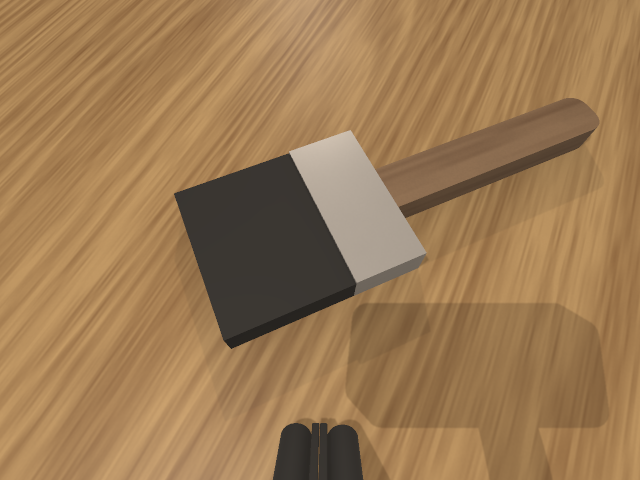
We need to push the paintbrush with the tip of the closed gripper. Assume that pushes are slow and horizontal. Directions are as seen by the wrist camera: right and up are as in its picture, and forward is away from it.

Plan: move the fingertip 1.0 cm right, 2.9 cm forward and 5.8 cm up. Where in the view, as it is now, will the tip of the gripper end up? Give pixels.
(348, 241)

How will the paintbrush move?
It slides, and turns clockwise by about 10° (seen from above).

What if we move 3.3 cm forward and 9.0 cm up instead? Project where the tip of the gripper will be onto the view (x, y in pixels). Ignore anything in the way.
(319, 156)
